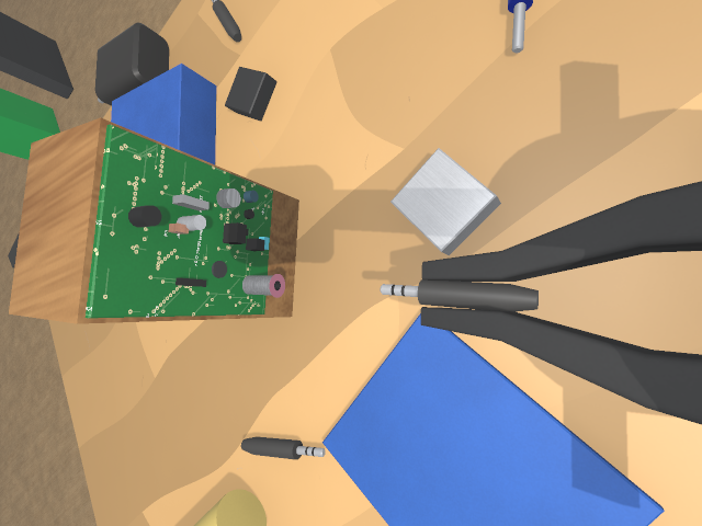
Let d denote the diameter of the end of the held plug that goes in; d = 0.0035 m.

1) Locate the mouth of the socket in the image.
(277, 285)
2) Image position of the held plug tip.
(381, 289)
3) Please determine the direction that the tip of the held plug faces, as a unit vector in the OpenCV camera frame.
[-0.86, -0.03, 0.51]
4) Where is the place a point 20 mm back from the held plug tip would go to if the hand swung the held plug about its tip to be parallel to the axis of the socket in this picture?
(441, 290)
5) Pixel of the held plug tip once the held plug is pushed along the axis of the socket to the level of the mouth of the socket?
(277, 286)
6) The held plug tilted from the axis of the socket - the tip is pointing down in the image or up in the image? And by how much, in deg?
2 degrees up
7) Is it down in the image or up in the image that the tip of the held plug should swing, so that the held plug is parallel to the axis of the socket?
down
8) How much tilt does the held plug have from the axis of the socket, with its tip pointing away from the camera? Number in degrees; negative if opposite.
2
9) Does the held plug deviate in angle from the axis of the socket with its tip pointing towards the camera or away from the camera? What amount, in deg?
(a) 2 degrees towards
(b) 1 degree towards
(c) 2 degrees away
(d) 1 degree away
c
